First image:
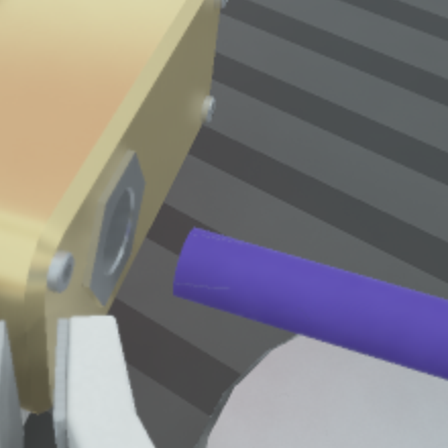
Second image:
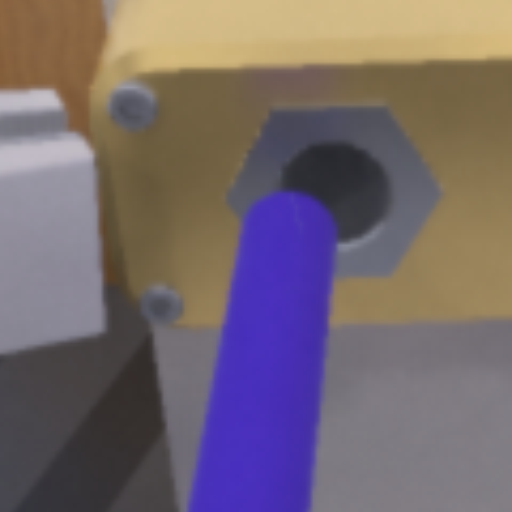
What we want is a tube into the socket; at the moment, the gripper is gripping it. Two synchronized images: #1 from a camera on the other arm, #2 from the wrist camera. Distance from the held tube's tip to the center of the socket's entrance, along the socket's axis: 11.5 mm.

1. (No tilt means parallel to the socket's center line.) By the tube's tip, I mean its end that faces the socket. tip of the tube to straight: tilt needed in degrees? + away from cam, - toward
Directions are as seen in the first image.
-2°
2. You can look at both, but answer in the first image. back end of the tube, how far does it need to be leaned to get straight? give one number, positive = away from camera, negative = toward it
+2°
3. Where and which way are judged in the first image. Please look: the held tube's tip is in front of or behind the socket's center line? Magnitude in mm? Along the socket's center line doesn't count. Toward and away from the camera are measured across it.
4.6 mm in front
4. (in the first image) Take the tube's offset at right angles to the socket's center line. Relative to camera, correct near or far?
Far
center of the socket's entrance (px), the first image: (119, 232)
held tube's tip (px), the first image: (185, 262)
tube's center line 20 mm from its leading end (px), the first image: (324, 303)
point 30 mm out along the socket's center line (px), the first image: (317, 285)
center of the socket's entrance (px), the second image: (333, 196)
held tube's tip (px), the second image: (289, 235)
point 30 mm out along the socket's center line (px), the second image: (330, 351)
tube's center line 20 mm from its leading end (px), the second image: (273, 343)
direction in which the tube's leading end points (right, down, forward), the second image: [0.04, -0.66, 0.75]
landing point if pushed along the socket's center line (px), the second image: (292, 181)
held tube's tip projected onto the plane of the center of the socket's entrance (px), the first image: (108, 241)
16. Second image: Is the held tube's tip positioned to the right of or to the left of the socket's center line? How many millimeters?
4.6 mm left
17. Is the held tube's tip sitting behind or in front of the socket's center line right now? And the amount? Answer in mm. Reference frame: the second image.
1.6 mm in front
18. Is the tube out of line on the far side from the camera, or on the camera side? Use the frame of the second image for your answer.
On the camera side, 1.6 mm.
